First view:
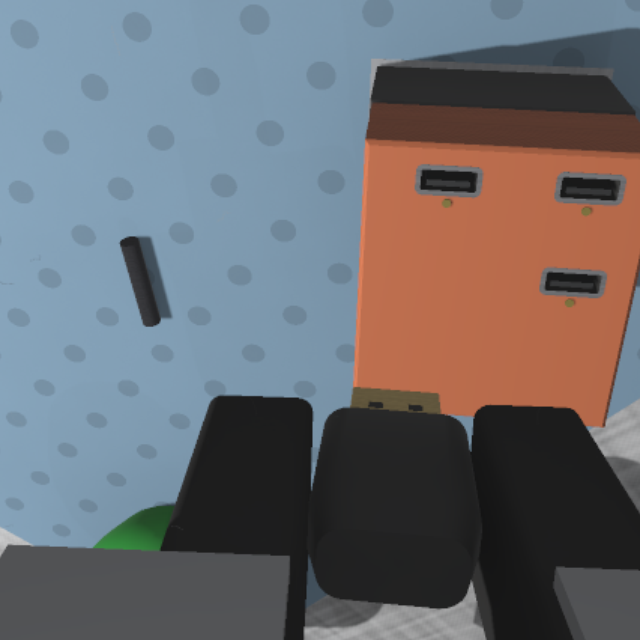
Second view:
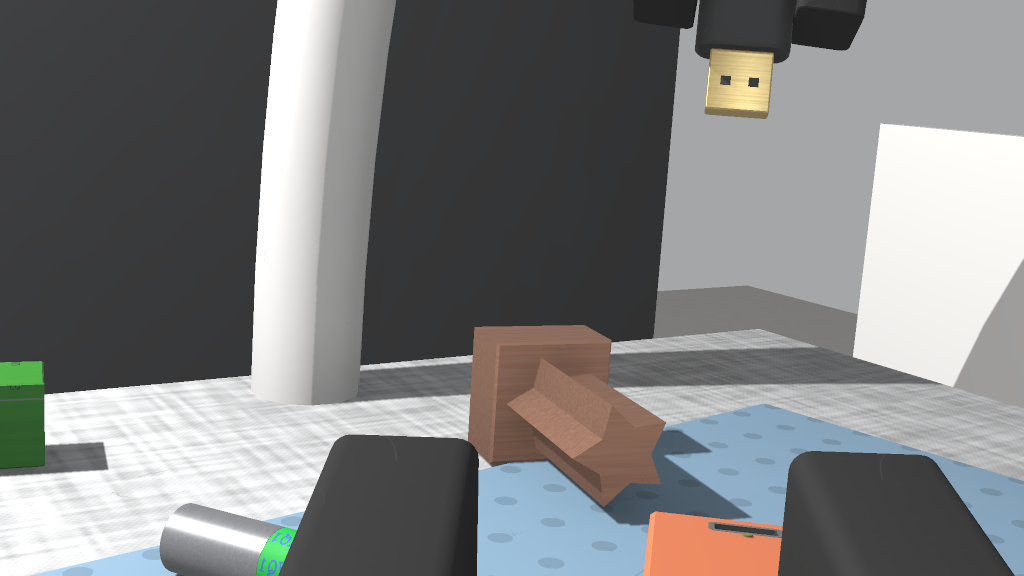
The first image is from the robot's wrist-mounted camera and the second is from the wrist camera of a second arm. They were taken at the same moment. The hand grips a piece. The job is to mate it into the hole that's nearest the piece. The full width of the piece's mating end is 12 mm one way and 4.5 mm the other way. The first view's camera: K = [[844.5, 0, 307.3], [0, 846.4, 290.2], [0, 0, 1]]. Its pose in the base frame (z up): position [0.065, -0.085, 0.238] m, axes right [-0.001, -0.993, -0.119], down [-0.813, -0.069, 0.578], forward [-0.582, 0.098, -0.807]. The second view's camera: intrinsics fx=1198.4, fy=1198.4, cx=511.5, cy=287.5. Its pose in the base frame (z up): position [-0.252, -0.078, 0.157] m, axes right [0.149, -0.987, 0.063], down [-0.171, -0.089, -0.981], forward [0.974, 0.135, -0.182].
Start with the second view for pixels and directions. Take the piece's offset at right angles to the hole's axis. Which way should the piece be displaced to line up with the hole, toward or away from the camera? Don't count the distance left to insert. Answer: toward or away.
away
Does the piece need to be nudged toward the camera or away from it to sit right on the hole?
Away from it
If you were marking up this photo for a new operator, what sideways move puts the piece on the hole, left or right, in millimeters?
Right, 9 mm
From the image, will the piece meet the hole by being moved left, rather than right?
No
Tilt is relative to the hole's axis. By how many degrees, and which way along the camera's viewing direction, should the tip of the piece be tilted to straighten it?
11° away from the camera
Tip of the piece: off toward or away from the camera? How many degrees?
Toward, 11°
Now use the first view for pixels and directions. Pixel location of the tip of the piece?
(394, 404)
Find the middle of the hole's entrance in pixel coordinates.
(448, 181)
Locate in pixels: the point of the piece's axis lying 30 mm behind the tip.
(392, 521)
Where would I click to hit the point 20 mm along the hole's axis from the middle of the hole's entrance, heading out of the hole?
(451, 216)
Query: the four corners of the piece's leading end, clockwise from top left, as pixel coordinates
(352, 386), (439, 392), (436, 422), (351, 415)
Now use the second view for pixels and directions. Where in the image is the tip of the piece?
(736, 113)
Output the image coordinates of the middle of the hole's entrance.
(745, 529)
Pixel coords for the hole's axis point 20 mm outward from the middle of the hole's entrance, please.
(755, 429)
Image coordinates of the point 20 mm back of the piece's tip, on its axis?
(745, 14)
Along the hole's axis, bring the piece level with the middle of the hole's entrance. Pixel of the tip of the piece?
(698, 528)
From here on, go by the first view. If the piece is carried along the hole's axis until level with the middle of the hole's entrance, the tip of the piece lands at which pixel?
(404, 194)
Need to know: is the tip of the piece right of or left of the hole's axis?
Left
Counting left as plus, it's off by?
10 mm
